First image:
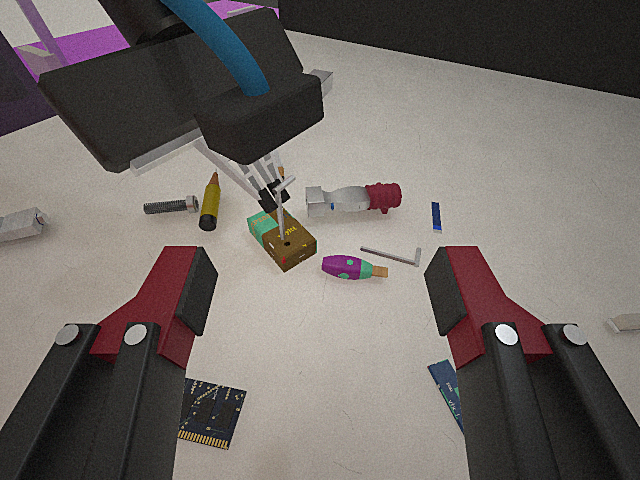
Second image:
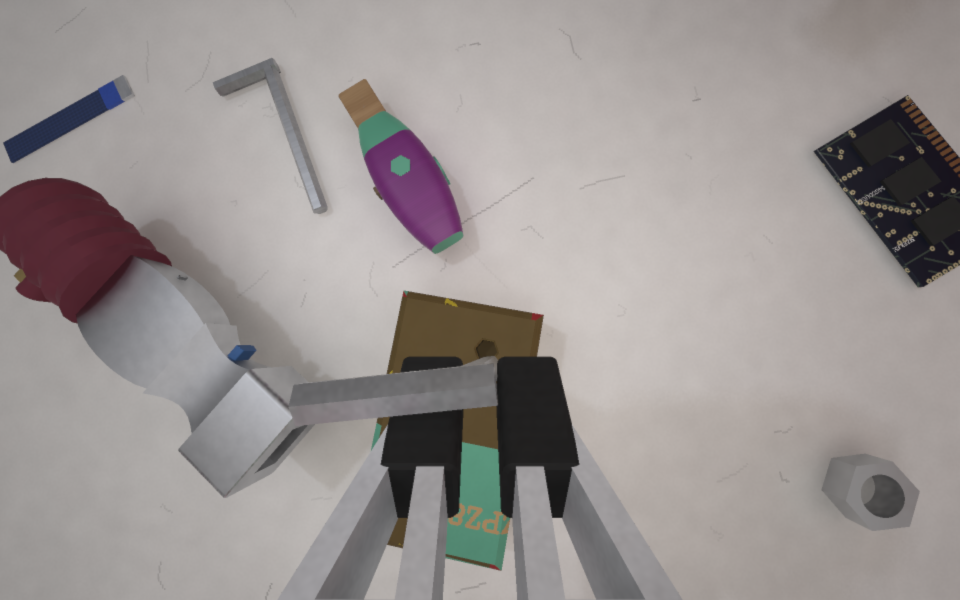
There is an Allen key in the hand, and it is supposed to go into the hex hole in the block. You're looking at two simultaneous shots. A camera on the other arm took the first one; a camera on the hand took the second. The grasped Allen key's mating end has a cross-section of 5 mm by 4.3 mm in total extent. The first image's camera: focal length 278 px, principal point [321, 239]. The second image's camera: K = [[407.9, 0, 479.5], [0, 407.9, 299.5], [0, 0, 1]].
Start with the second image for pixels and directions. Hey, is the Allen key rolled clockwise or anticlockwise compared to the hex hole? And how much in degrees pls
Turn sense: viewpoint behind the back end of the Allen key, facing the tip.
16 degrees anticlockwise
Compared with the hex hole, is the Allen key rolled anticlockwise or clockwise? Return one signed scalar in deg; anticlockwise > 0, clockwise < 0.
16
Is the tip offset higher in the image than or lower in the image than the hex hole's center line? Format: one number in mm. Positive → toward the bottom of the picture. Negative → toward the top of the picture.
4
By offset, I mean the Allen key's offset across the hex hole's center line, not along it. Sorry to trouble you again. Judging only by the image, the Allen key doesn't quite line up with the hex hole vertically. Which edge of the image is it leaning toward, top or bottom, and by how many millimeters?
Bottom, 4 mm
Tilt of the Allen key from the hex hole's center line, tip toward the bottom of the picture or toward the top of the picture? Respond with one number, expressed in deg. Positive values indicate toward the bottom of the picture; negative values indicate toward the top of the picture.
0
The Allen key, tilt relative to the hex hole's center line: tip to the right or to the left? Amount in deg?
0 degrees
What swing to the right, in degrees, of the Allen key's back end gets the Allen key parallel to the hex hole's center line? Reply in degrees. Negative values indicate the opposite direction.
0
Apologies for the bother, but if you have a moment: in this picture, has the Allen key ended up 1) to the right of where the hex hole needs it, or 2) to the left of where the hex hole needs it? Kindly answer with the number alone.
1
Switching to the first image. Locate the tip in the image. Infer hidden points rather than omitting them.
[282, 238]
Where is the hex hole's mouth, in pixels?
[287, 243]
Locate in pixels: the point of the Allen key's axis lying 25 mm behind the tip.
[280, 218]
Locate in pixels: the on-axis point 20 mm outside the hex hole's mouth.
[285, 228]
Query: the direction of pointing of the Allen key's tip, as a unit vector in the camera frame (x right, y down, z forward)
[-0.02, 0.65, 0.76]
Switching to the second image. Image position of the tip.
[490, 365]
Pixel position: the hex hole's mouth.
[486, 350]
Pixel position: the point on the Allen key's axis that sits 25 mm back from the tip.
[485, 371]
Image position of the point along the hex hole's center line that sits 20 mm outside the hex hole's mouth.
[481, 350]
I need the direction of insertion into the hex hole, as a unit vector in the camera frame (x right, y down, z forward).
[0.06, 0.12, 0.99]
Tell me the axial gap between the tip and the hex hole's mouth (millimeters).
5
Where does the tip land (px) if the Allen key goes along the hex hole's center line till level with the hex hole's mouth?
[491, 364]
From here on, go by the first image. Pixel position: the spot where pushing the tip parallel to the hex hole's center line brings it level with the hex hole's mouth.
[283, 242]
